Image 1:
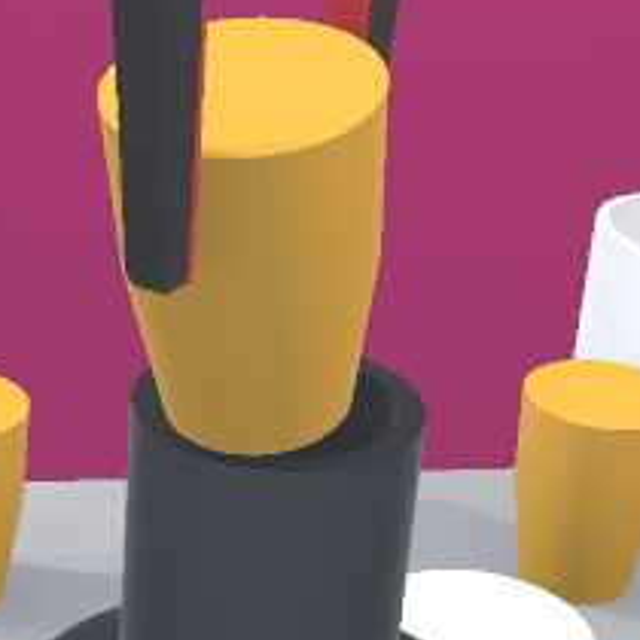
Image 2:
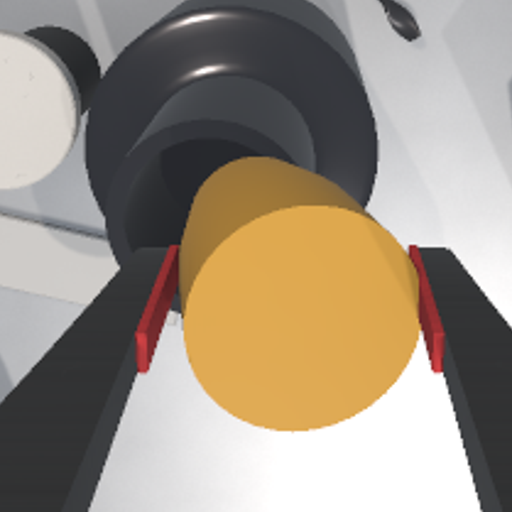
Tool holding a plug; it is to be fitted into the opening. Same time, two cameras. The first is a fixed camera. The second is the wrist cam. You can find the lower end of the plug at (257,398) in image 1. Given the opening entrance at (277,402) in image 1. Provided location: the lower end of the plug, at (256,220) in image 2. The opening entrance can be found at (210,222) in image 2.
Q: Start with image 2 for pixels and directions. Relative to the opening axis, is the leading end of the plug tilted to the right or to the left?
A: left
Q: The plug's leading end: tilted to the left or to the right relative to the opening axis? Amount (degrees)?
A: left, 12 degrees
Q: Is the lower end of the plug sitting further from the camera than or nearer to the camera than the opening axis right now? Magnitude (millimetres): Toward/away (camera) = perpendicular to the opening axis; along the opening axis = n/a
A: nearer, 4 mm
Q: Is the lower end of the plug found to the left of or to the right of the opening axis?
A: right
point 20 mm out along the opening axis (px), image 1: (290,249)
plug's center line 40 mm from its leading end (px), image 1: (242,94)
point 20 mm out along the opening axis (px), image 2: (197,263)
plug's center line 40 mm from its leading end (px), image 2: (304,318)
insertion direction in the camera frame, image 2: [0.00, -0.27, 0.96]
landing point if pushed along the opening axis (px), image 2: (257,212)
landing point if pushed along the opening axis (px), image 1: (255,429)
